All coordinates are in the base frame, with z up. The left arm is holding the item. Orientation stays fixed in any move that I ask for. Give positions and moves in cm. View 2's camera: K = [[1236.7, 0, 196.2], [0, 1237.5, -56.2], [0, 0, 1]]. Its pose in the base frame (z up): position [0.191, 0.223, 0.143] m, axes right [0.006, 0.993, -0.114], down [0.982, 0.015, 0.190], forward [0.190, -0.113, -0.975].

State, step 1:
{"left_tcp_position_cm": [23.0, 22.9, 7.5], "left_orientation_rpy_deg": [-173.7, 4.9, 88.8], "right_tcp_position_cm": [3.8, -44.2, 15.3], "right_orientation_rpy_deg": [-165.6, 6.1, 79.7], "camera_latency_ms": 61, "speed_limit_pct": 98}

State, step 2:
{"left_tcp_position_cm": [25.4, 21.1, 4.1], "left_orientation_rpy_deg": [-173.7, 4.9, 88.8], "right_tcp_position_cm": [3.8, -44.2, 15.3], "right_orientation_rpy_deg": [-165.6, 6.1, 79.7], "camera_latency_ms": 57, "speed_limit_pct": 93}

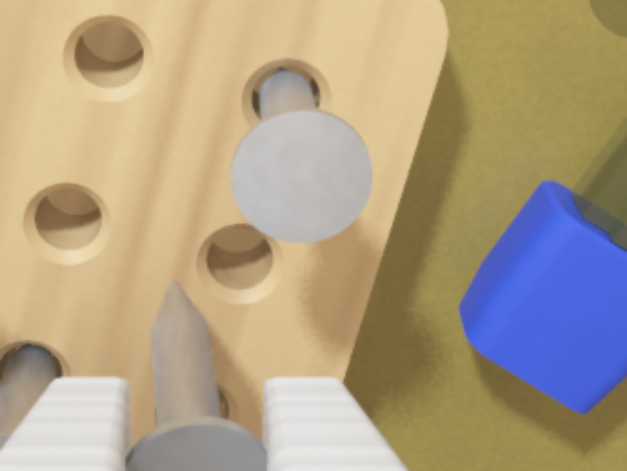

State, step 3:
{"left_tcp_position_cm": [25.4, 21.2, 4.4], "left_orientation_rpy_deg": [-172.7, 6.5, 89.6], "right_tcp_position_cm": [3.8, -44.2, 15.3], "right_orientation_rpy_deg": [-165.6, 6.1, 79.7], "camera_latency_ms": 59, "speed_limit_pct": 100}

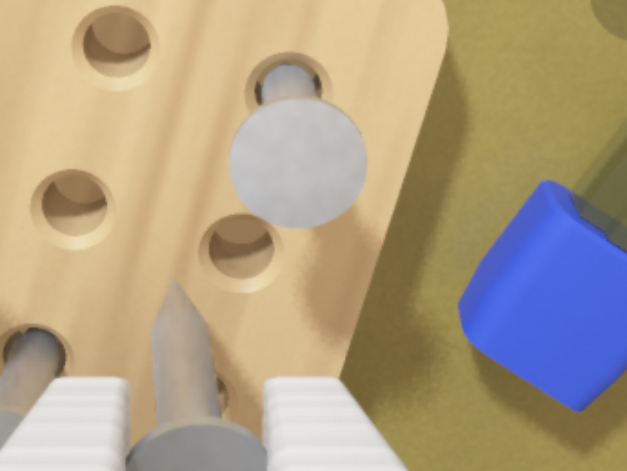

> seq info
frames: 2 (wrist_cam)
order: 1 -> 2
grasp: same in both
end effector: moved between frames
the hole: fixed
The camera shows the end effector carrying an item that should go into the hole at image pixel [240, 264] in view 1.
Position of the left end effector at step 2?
[25.4, 21.1, 4.1]
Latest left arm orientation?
[-172.7, 6.5, 89.6]
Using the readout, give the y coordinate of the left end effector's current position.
21.2 cm
